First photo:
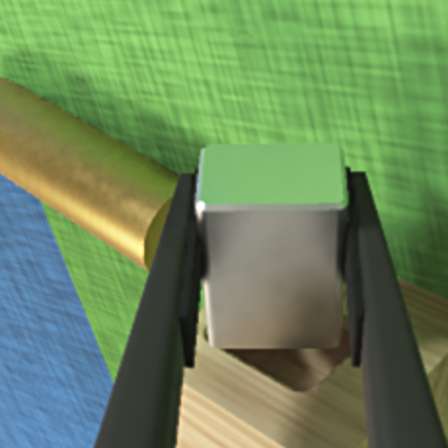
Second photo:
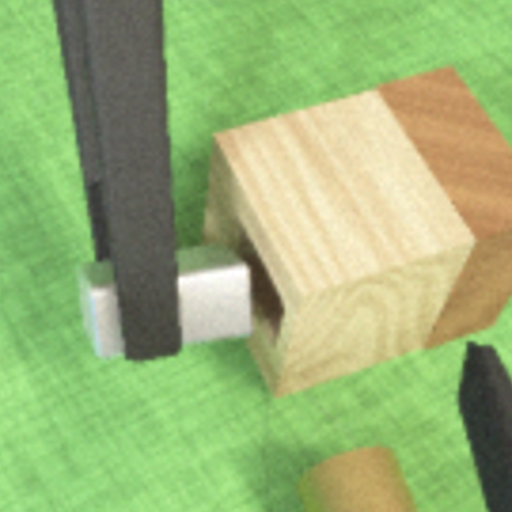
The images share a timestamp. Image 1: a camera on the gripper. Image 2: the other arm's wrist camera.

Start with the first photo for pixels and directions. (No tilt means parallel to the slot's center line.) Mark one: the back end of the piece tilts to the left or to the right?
right
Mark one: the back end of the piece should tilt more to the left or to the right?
left
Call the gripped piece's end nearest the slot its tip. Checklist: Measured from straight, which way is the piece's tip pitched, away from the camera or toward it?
The tip is pitched 7.6° away from the camera.
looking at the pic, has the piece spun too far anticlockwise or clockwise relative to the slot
anticlockwise
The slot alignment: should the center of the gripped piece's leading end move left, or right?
Right
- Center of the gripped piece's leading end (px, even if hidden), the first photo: (275, 316)
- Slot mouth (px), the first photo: (284, 333)
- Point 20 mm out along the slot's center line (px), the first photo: (273, 259)
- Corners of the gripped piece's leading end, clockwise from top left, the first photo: (217, 286), (333, 285), (337, 347), (212, 348)
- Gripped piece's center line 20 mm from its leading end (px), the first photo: (273, 247)
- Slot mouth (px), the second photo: (254, 281)
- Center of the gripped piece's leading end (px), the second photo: (237, 287)
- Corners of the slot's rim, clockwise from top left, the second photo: (236, 217), (282, 303), (272, 344), (229, 262)
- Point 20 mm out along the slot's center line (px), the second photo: (182, 304)
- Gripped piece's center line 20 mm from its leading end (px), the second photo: (161, 299)
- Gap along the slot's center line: 5.2 mm
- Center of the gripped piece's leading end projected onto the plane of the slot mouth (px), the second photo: (256, 282)
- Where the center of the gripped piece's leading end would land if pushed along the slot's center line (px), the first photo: (278, 334)
